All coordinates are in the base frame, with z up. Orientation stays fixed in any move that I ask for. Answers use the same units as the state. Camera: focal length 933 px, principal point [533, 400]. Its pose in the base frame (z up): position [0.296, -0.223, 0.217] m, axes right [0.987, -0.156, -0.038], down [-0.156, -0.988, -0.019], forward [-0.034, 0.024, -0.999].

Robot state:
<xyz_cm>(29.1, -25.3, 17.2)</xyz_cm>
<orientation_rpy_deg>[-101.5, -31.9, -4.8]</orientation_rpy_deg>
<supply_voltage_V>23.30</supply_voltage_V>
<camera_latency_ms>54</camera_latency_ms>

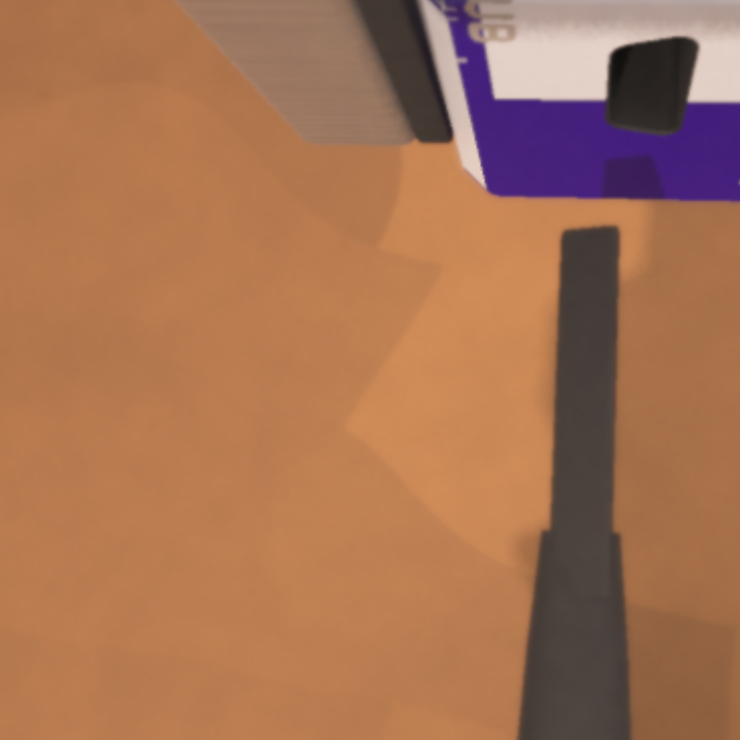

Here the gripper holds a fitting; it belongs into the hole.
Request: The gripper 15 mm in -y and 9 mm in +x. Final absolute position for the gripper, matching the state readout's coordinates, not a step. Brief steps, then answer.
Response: Now at (29.1, -25.3, 17.2)
Move by (0.9, -1.5, 0.0)
x: 29.1 + 0.9 = 30.0
y: -25.3 - 1.5 = -26.8
z: 17.2 + 0.0 = 17.2
=> (30.0, -26.8, 17.2)
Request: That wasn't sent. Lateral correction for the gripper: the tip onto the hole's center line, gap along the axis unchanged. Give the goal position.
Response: (29.4, -25.3, 17.4)
